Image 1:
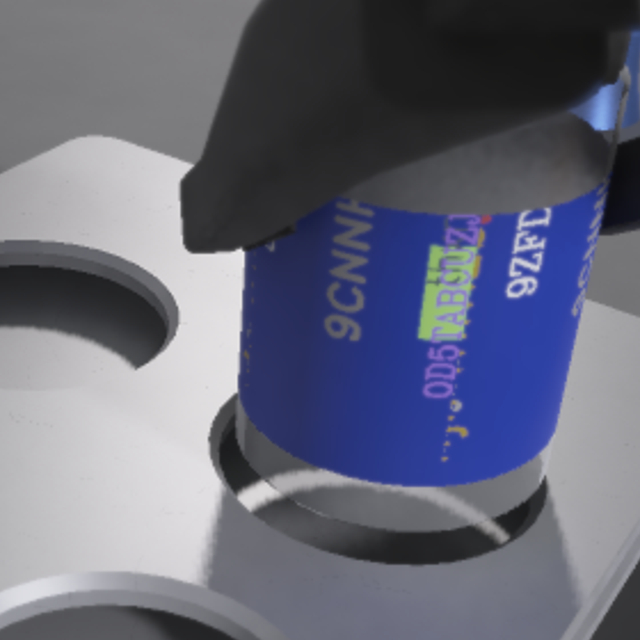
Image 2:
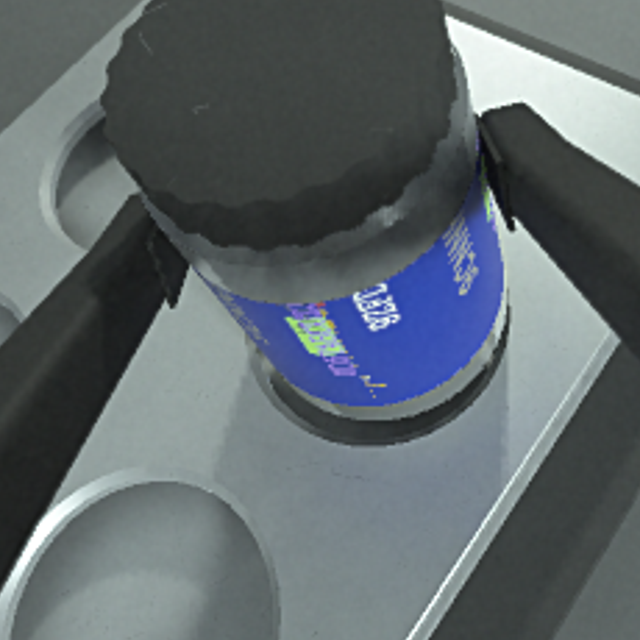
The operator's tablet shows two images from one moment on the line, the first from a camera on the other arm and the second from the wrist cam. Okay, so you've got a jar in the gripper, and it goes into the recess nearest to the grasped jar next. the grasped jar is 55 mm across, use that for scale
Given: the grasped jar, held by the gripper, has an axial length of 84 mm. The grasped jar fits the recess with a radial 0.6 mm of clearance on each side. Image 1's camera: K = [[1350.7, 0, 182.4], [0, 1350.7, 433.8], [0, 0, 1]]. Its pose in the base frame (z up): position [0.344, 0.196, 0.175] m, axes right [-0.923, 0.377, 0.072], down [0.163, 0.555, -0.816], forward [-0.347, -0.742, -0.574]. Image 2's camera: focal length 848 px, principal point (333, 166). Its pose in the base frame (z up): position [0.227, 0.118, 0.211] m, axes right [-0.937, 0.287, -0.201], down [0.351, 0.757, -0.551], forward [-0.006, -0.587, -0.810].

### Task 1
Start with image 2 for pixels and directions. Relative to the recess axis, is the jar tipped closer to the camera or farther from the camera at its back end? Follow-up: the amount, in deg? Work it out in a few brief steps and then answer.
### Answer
Lower end at (383, 301)
50 mm back along its center line: (326, 179)
If it were straight, that would be at (339, 181)
The difference has a component of 6.4 px farther from the camera
At about 4.65 px/mm, that's 6.4 / 4.65 = 1.4 mm
Its back end leans asin(1.4 / 50) = 2° that way, so its lower end points closer to the camera
=> 2° farther
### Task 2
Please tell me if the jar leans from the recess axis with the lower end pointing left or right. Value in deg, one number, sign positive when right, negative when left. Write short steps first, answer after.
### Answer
Lower end at (383, 301)
50 mm back along its center line: (326, 179)
If it were straight, that would be at (339, 181)
The difference has a component of 11.9 px left
At about 5.68 px/mm, that's 11.9 / 5.68 = 2.1 mm
Its back end leans asin(2.1 / 50) = 2° that way, so its lower end points right
=> 2
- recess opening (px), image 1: (376, 454)
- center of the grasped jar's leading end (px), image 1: (389, 442)
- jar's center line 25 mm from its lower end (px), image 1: (405, 320)
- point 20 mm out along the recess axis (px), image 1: (395, 358)
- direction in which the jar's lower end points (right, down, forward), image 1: [-0.02, 0.82, 0.57]
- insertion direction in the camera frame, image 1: [-0.07, 0.82, 0.57]
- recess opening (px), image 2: (373, 311)
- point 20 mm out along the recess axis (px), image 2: (357, 271)
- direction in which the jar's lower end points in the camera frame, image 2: [0.25, 0.56, 0.79]
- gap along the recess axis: 1.4 mm
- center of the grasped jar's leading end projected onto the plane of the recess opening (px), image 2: (384, 304)
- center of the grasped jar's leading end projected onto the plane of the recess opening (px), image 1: (388, 449)
